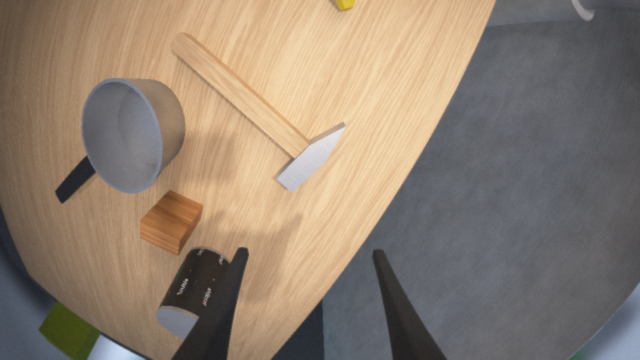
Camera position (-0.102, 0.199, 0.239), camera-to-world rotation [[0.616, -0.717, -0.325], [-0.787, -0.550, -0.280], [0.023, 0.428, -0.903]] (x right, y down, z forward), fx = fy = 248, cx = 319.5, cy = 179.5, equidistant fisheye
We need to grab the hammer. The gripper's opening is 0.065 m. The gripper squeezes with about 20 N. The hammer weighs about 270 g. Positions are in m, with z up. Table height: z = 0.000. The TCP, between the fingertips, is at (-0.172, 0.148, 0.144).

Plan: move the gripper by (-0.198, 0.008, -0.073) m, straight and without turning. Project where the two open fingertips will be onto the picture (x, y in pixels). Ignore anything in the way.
(184, 297) and (232, 304)

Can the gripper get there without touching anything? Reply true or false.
false
